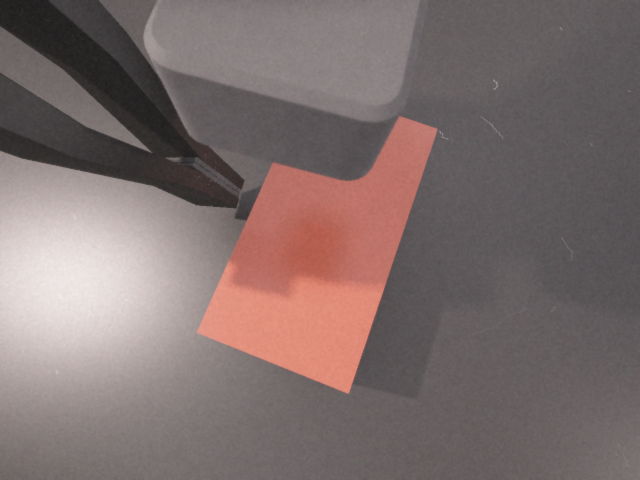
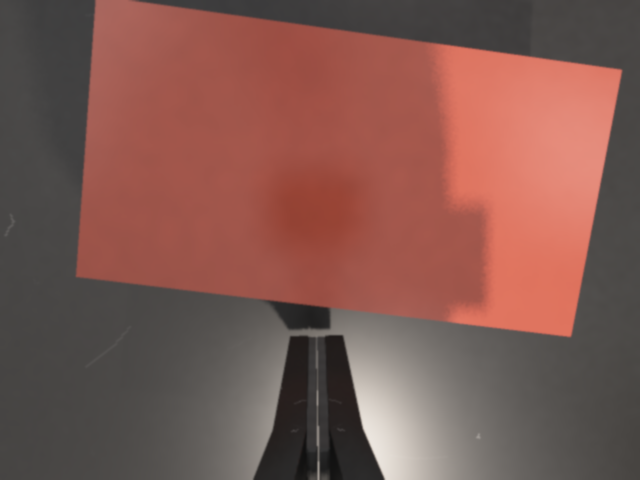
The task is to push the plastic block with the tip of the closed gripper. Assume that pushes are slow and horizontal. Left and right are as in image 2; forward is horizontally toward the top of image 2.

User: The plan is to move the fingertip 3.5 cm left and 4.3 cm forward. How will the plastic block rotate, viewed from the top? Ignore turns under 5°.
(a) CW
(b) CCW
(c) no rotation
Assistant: a

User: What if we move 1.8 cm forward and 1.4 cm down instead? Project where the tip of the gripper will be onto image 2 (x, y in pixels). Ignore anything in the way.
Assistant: (316, 291)

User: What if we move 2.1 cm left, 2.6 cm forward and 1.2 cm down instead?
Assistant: (247, 267)
